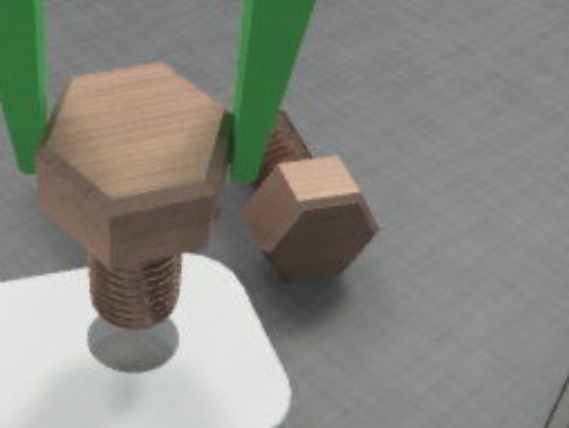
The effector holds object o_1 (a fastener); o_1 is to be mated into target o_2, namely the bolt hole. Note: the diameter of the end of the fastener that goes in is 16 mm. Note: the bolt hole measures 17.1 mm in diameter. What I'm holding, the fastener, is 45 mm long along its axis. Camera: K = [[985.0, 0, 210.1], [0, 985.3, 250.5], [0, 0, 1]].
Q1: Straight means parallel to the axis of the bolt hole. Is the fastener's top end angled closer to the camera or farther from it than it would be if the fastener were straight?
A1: It's angled closer to the camera.
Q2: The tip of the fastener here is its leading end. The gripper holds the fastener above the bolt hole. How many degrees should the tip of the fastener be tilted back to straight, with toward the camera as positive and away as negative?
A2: +14°
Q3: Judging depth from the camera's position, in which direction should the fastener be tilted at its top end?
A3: Away from the camera's position
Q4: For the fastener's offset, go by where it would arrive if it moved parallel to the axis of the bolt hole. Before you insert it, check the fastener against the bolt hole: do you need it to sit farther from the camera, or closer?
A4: Farther
